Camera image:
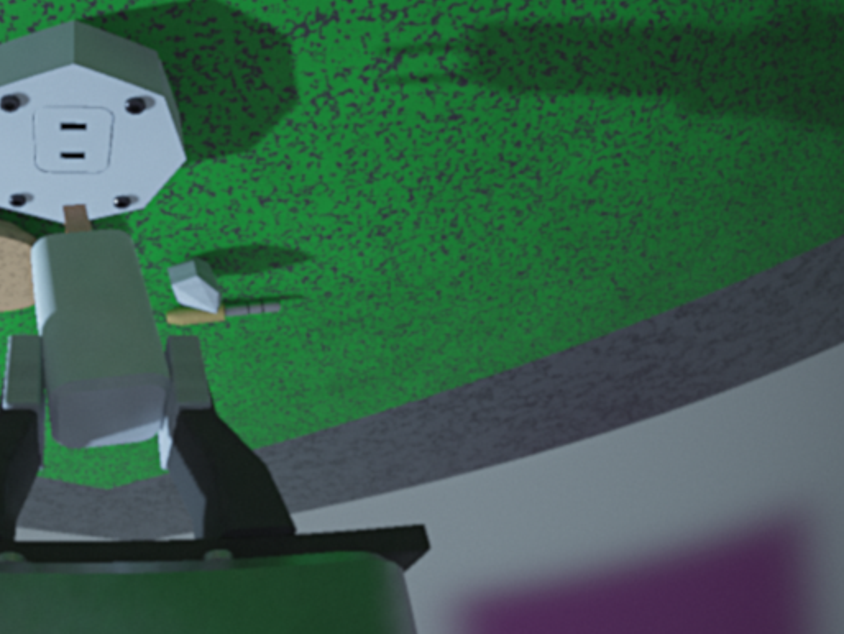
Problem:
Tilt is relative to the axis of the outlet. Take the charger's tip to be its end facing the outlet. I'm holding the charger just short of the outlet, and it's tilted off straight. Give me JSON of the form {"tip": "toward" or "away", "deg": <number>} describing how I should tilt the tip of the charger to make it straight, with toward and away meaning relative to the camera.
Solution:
{"tip": "toward", "deg": 13}
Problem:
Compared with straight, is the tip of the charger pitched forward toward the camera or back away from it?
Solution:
The tip is pitched back away from the camera.
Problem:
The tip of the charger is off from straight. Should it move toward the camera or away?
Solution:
toward
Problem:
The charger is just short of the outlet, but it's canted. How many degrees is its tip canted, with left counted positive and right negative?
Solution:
+7°
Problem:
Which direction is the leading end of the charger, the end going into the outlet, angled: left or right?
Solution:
left
